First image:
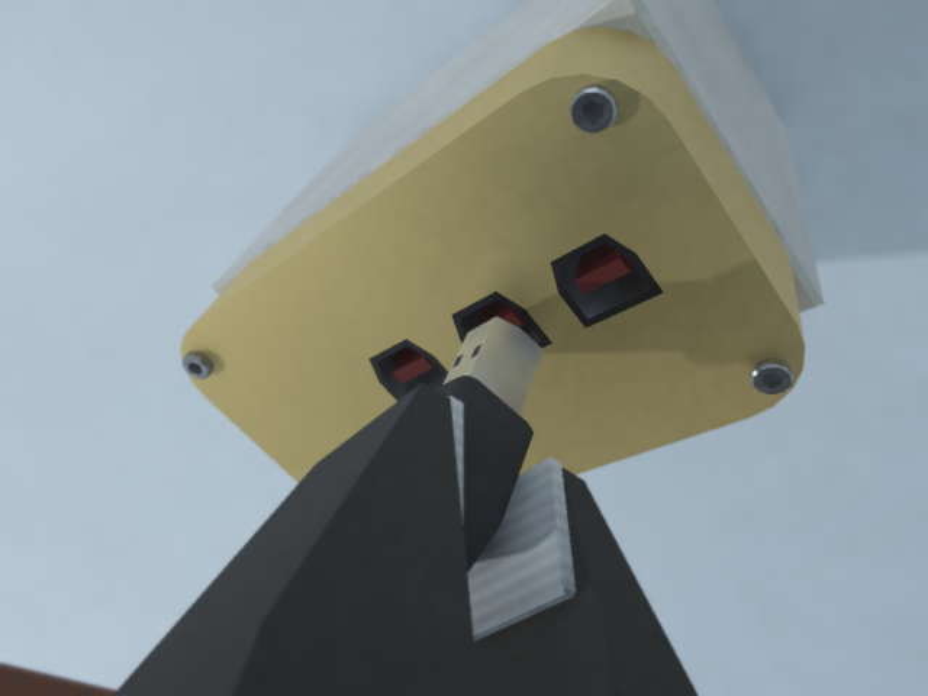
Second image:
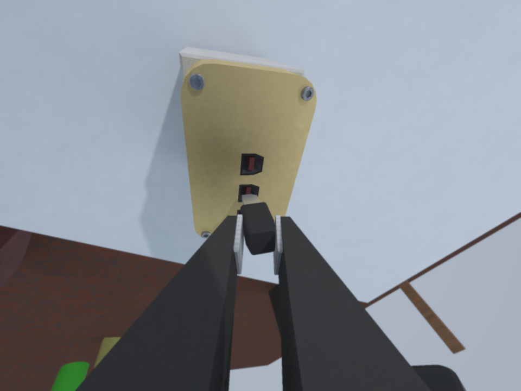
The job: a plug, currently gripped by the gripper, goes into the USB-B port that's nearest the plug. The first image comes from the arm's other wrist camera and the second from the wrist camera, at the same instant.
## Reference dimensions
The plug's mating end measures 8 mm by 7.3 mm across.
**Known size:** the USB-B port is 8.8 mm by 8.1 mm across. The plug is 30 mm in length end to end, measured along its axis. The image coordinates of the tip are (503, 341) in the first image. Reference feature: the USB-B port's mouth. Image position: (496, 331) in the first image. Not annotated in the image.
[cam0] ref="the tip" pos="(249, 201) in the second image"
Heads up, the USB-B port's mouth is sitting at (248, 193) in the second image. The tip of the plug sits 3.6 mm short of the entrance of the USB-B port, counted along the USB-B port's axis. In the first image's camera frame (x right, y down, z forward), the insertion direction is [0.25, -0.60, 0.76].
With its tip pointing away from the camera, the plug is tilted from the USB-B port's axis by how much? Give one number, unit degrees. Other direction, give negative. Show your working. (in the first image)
If it were straight, the plug would be seen about 39° from end-on
It's seen about 50° from end-on
Its tail end leans 50 - 39 = 11° away from the camera, so its tip points towards the camera
Answer: -11
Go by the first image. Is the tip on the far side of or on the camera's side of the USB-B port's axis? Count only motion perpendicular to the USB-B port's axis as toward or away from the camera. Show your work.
The first image: tip at (503, 341), USB-B port at (496, 331)
The second image: tip at (249, 201), USB-B port at (248, 193)
Let g be the gap along the axis, d the offset away from the first image's camera, and s the offset to the right in the first image
s ≈ 1.2 mm
In the first image it looks 0.9 mm out along the axis: 0.63 g + 0.78 d - 0.01 s = 0.9
In the second image it looks 3.8 mm out along the axis: 0.63 g - 0.74 d + 0.24 s = 3.8
Solving: g = 3.6 mm, d = -1.7 mm
Answer: Camera's side
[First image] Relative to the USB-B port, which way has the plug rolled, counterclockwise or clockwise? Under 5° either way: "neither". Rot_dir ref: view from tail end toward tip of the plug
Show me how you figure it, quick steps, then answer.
Across its tip, its midline runs from (482, 323) to (523, 359)
Matched to the USB-B port, that would run from (485, 322) to (520, 360)
So it's rolled about 7° counterclockwise
Answer: Counterclockwise
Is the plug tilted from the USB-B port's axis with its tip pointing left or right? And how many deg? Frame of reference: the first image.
3° right
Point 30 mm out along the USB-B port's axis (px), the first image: (431, 509)
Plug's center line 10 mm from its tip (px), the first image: (476, 402)
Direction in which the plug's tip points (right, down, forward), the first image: [0.34, -0.70, 0.62]
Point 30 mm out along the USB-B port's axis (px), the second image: (264, 241)
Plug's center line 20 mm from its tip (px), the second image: (257, 225)
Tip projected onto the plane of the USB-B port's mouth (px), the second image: (248, 196)
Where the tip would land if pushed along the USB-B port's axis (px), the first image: (508, 324)
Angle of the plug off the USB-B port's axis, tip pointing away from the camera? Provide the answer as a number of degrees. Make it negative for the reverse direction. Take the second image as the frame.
11
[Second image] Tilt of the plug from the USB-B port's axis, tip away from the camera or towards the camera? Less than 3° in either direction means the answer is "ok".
Away
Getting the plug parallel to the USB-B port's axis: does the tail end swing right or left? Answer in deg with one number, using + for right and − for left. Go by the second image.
0
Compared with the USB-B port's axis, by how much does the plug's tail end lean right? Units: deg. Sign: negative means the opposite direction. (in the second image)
0
